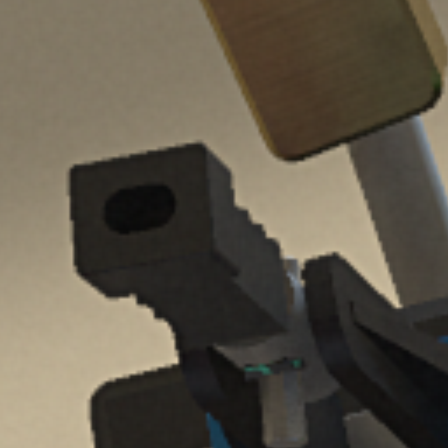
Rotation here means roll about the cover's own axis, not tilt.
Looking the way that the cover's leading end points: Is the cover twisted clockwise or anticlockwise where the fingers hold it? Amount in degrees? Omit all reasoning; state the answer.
5 degrees anticlockwise
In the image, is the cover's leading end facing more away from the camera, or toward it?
Toward
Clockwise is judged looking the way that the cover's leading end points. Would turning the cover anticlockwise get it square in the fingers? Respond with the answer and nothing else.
No
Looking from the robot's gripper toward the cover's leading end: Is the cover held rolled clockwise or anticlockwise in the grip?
Anticlockwise
